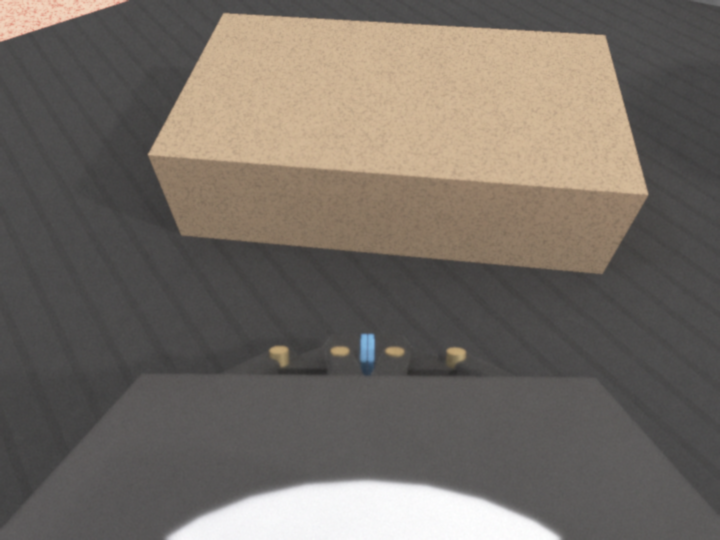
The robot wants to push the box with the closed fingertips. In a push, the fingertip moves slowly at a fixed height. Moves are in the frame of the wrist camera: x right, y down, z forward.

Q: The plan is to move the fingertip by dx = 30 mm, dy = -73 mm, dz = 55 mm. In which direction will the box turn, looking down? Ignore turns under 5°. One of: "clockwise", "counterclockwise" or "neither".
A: counterclockwise

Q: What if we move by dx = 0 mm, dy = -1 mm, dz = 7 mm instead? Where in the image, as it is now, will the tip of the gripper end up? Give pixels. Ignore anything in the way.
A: (367, 358)
